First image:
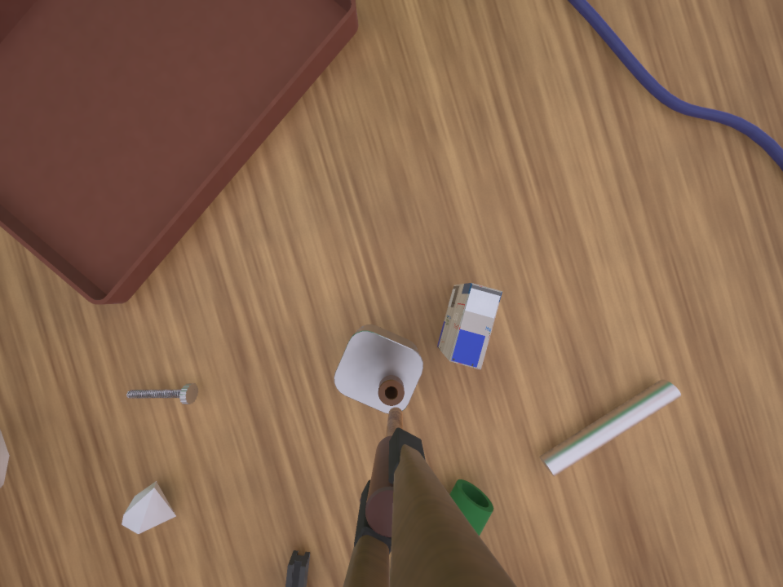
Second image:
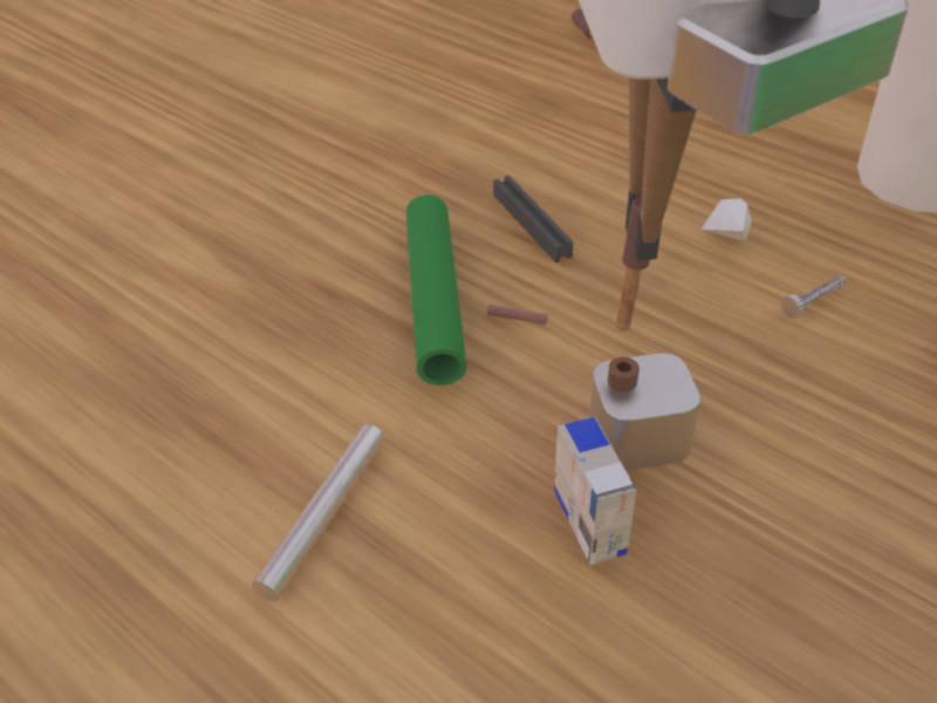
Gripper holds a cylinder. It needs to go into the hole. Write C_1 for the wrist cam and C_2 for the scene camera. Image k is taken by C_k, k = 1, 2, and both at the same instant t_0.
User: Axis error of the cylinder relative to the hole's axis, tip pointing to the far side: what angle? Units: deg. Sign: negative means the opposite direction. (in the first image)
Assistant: 3
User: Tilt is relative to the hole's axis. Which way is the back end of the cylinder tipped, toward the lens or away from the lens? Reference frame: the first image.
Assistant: Toward the lens
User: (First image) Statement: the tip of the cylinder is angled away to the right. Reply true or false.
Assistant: true
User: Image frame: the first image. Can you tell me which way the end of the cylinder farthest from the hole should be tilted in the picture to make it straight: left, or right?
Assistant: Right
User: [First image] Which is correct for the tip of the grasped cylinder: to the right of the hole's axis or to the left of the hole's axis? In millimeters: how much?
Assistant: Right, 1.8 mm
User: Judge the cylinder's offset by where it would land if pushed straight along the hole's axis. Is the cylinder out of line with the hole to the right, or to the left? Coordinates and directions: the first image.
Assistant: right
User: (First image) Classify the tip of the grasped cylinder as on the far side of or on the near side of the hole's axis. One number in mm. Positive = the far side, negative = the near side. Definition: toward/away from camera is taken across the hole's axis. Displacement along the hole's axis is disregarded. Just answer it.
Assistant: 1.7
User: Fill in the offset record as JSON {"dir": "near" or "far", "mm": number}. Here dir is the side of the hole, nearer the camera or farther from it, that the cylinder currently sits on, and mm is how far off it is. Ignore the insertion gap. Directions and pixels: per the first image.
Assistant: {"dir": "far", "mm": 1.7}
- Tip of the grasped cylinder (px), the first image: (395, 414)
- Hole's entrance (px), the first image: (391, 393)
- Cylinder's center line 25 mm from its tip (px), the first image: (394, 440)
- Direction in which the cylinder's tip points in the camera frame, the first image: [0.03, 0.05, 1.00]
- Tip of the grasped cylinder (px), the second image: (622, 326)
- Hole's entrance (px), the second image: (624, 366)
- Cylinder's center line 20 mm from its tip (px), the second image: (630, 289)
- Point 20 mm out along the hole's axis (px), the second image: (628, 331)
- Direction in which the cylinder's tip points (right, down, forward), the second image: [-0.04, 0.71, 0.71]
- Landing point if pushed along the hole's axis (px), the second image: (618, 366)
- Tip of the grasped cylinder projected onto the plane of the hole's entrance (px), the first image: (395, 396)
